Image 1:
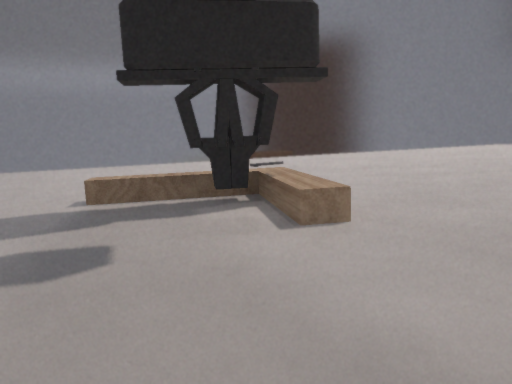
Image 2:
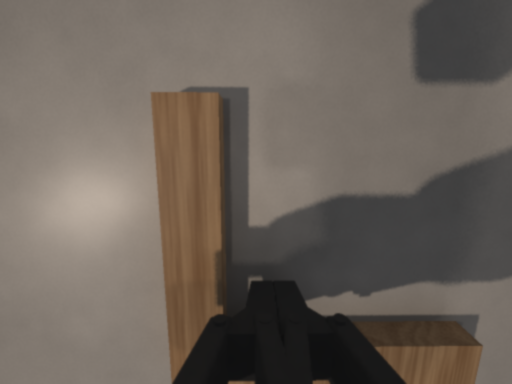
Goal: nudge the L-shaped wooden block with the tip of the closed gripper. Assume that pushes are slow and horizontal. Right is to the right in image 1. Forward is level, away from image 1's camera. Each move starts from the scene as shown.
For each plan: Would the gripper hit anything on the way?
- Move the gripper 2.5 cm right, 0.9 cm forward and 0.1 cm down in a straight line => Yes
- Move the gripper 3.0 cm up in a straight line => No
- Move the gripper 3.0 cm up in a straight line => No
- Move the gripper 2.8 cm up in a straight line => No
